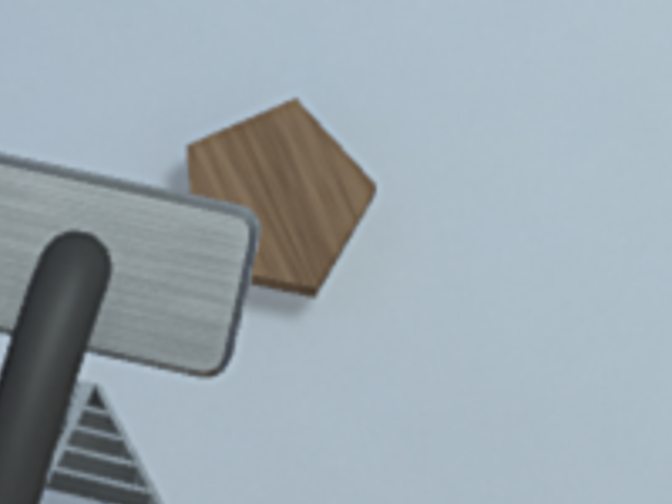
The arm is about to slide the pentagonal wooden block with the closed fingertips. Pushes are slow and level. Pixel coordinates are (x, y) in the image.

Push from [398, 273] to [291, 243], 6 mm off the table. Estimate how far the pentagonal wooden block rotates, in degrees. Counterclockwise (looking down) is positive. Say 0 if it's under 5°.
-22
